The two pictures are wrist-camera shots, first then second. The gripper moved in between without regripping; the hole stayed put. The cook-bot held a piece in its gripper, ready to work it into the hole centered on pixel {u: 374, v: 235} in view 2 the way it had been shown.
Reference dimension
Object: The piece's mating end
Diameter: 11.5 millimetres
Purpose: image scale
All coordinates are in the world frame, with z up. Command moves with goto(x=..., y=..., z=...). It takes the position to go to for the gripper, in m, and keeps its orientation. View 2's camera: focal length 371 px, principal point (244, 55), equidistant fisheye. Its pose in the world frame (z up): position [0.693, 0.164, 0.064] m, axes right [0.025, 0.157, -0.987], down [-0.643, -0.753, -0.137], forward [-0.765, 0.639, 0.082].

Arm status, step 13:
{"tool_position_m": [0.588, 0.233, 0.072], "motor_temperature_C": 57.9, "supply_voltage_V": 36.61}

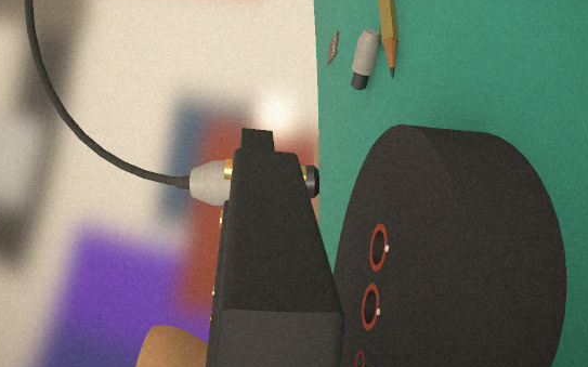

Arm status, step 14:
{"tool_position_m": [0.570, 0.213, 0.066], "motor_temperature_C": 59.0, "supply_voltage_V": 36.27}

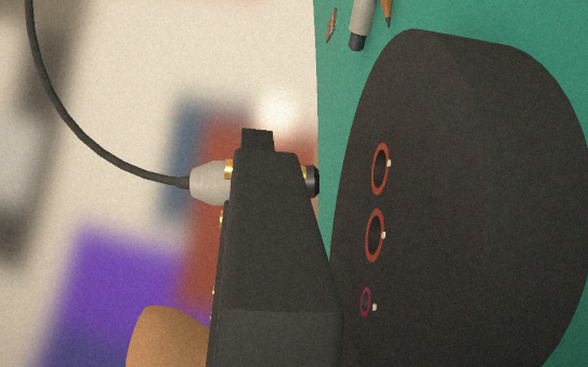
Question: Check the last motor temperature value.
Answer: 59.0 C

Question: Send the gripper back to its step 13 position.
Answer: goto(x=0.588, y=0.233, z=0.072)

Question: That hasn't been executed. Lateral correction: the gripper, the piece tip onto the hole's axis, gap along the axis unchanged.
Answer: goto(x=0.584, y=0.192, z=0.066)
